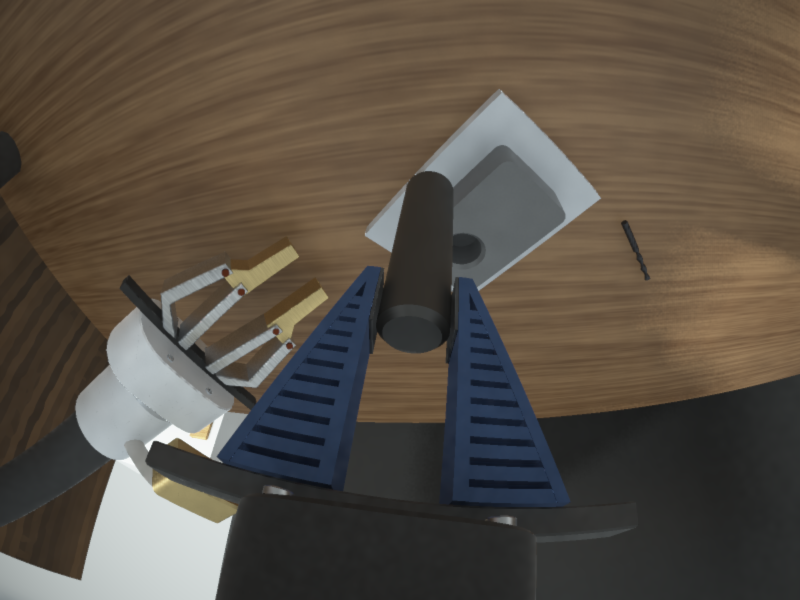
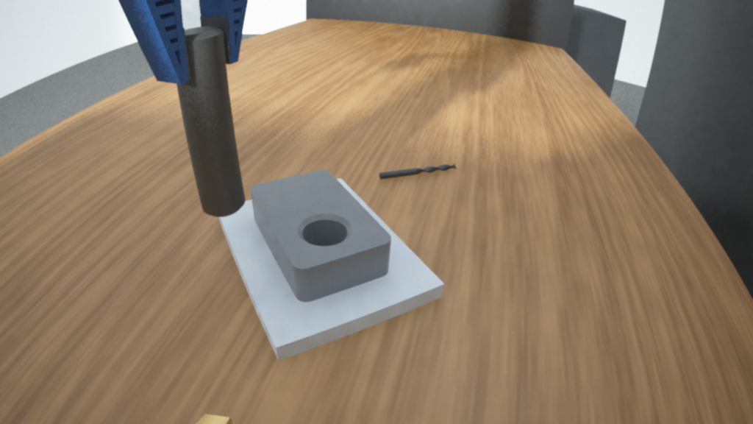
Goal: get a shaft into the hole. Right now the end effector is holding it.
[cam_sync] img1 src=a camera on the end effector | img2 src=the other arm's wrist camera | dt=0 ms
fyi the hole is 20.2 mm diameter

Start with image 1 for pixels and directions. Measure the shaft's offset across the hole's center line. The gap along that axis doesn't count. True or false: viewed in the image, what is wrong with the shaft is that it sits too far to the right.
False

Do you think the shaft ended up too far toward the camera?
Yes

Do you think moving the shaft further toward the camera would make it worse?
Yes

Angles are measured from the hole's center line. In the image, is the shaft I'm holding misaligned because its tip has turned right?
Yes
